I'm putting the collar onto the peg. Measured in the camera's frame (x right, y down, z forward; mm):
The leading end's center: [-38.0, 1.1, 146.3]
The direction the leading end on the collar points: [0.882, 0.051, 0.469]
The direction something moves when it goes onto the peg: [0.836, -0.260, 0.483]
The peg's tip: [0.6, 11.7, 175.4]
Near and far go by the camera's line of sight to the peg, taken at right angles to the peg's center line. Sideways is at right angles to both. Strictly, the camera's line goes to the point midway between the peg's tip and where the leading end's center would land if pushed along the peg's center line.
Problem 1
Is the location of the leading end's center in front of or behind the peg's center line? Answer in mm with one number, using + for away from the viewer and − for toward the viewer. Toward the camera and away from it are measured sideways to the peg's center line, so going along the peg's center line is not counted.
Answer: -9
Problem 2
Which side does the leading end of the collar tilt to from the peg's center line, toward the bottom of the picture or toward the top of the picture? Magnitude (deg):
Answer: 18° down
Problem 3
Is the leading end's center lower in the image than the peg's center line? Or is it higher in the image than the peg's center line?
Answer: higher
